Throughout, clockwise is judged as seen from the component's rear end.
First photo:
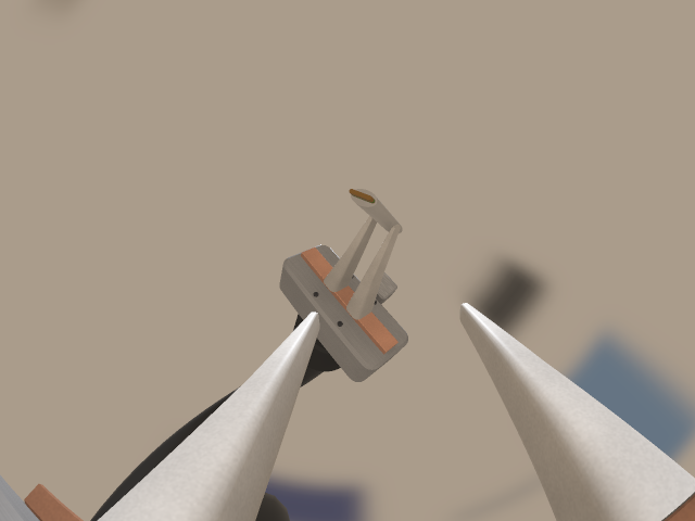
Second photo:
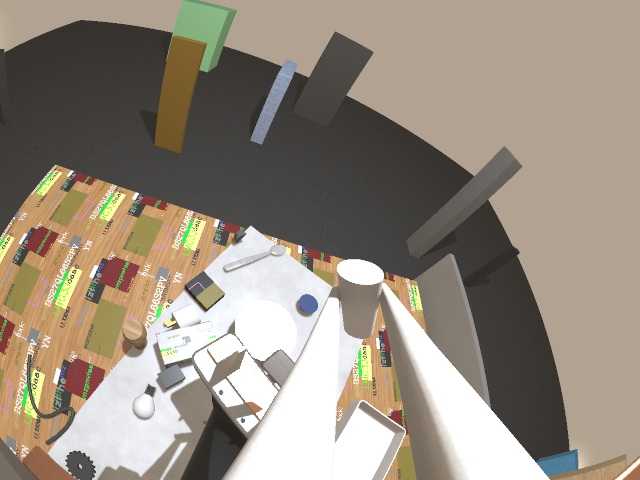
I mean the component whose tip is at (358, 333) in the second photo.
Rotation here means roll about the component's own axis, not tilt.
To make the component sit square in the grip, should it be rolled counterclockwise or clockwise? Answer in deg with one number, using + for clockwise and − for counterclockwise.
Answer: -19
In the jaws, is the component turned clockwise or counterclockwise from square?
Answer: clockwise
